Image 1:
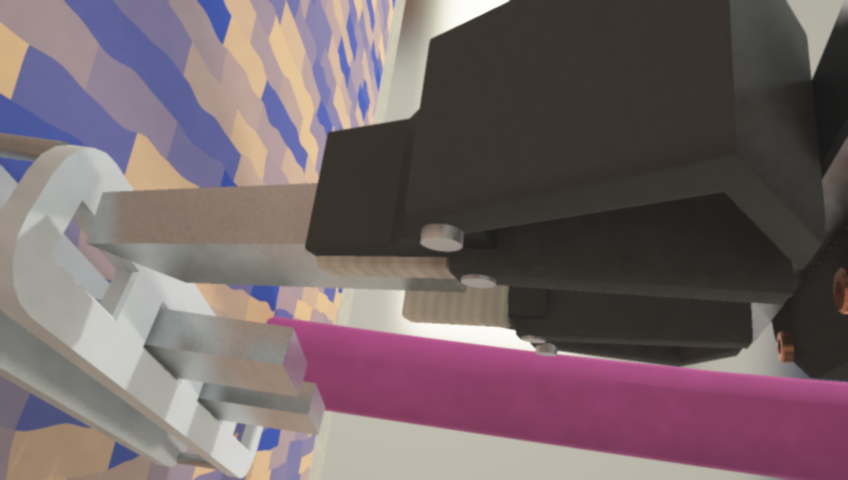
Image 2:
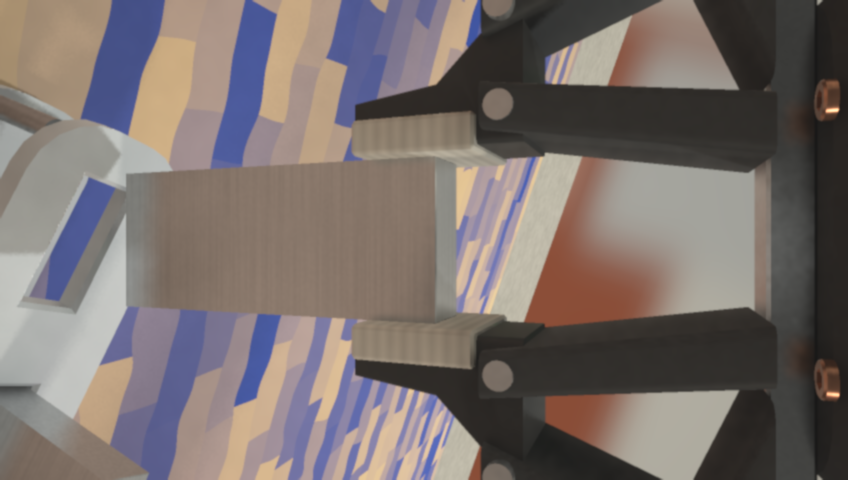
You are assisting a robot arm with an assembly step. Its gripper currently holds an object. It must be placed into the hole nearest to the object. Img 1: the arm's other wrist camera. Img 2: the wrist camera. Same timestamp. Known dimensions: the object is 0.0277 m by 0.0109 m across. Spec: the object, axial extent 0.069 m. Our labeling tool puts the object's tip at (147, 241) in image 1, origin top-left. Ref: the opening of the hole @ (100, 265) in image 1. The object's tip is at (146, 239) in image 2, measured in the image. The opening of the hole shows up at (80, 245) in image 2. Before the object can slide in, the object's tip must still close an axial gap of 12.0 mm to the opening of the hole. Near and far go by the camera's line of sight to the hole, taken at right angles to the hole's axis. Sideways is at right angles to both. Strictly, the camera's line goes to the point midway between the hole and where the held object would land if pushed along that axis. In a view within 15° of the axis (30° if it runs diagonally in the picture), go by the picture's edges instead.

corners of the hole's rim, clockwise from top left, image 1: (82, 206), (136, 273), (115, 316), (54, 255)
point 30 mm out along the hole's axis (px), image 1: (229, 283)
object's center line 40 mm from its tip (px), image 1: (303, 241)
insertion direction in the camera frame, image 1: [-0.99, -0.14, 0.05]
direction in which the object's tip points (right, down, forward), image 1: [-0.93, 0.00, 0.37]
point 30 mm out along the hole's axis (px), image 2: (178, 297)
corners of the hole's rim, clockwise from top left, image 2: (87, 176), (131, 194), (73, 310), (23, 303)
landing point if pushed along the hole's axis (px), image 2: (109, 221)
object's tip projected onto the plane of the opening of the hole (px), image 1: (94, 233)

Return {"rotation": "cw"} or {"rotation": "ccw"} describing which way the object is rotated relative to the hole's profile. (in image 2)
{"rotation": "ccw"}

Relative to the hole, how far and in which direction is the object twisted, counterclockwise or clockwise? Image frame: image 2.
It's twisted 14° counterclockwise.

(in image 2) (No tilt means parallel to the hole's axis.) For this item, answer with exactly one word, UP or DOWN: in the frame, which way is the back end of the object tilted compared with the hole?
UP

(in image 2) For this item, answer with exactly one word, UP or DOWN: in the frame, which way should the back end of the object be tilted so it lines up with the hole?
DOWN

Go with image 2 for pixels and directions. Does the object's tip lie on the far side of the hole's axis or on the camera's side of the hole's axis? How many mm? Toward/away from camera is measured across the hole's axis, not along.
far side, 3.0 mm

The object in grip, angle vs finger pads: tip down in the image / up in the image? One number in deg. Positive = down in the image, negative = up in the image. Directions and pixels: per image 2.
0

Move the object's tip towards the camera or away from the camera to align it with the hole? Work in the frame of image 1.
away

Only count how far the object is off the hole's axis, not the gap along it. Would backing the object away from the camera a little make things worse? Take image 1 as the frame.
No
